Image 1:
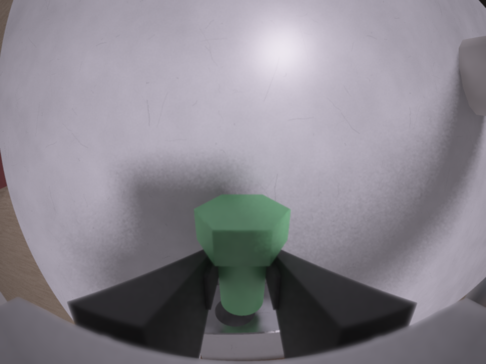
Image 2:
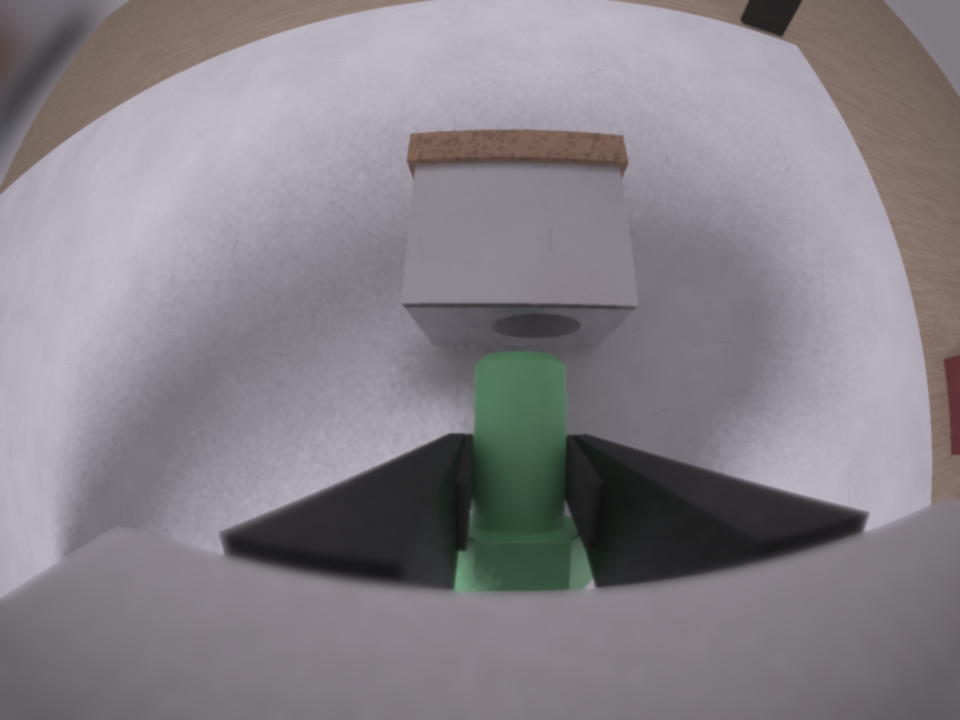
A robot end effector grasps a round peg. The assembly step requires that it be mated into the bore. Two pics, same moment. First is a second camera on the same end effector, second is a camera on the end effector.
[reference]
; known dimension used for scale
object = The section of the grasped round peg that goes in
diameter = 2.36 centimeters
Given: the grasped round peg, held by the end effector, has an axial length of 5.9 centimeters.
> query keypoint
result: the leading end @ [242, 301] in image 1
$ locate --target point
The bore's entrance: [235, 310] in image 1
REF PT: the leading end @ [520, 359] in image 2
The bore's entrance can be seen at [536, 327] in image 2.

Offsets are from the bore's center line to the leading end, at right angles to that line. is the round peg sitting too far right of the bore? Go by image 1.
yes
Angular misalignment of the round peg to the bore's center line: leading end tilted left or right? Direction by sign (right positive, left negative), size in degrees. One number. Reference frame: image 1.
0
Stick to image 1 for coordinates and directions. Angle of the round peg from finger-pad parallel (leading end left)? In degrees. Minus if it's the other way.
0
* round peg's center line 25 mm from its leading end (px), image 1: [242, 270]
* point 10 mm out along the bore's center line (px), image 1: [234, 300]
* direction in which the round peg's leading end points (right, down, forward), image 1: [0.00, 0.96, 0.30]
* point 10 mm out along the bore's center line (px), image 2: [536, 364]
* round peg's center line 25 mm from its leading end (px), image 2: [519, 456]
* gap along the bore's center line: 8.6 mm
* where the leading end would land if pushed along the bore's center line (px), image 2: [520, 327]
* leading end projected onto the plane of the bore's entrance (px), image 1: [242, 310]
